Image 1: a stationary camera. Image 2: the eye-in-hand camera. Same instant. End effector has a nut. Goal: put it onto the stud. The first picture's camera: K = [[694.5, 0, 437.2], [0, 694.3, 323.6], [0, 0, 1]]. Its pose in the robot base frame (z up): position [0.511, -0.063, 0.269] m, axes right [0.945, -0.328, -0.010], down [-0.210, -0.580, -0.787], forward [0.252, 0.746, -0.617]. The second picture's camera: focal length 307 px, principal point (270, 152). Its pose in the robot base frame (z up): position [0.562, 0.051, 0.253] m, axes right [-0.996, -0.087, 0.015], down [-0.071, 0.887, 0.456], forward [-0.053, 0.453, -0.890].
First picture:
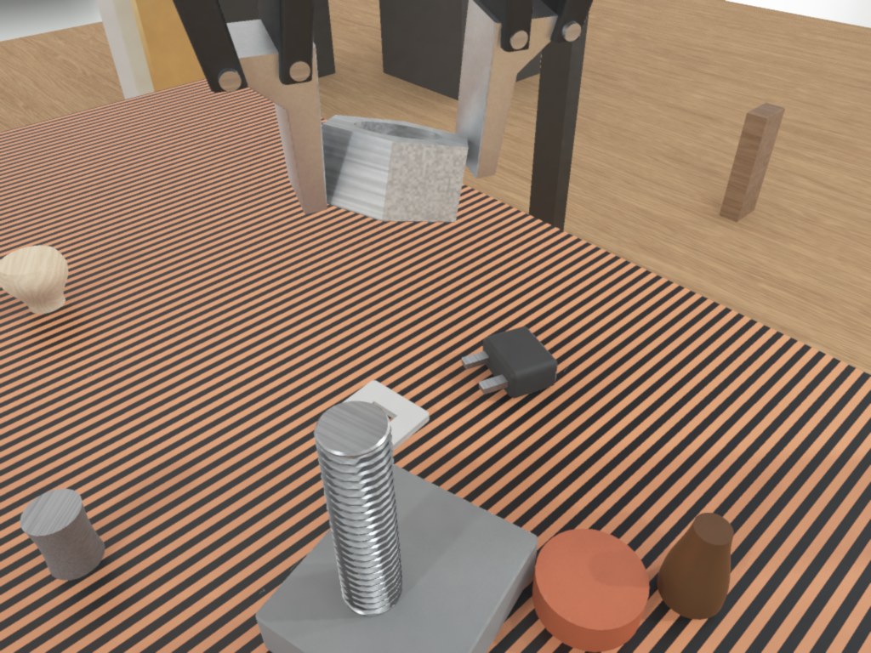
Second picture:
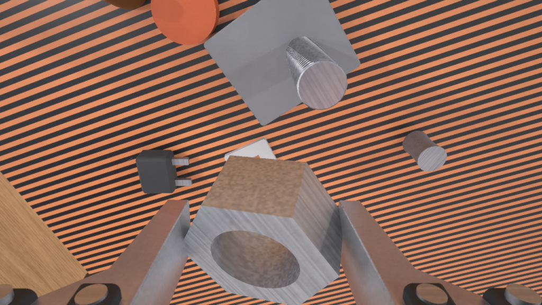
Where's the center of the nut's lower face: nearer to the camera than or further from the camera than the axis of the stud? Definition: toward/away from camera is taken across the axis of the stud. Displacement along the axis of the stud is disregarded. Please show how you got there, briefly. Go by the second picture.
The second picture: leading end at (272, 206), stud at (322, 86)
The first picture: leading end at (389, 202), stud at (352, 425)
Let g be the gap along the axis, d the offset away from the second picture's camera, and s the offset to the right in the second picture
s ≈ -29.1 mm
In the second picture it looks 23.1 mm out along the axis: 0.31 g + 0.9 d + 0.3 s = 23.1
In the first picture it looks 61.4 mm out along the axis: 0.7 g + 0.63 d - 0.35 s = 61.4
Solving: g = 59.9 mm, d = 14.7 mm
Answer: further
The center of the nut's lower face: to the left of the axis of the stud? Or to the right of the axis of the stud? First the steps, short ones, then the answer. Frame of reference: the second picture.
Leading end at (272, 206), stud at (322, 86)
Gap along the axis ≈ 60.2 mm
Pushed straight on, it lands at (270, 131)
Its miss has a component of 61.5 px to the left
Scale that way ≈ 2.12 px/mm
Offset = 61.5 / 2.12 = 29.0 mm
Answer: left
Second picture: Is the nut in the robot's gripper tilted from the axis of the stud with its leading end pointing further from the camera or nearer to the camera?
nearer
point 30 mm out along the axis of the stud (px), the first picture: (343, 351)
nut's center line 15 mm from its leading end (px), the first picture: (396, 150)
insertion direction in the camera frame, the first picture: [0.01, 0.79, 0.62]
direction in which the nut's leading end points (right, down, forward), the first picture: [-0.15, 0.91, 0.38]
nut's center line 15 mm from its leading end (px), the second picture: (259, 244)
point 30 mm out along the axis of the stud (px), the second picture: (335, 107)
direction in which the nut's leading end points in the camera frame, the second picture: [0.24, -0.59, 0.77]
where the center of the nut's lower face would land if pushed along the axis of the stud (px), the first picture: (398, 361)
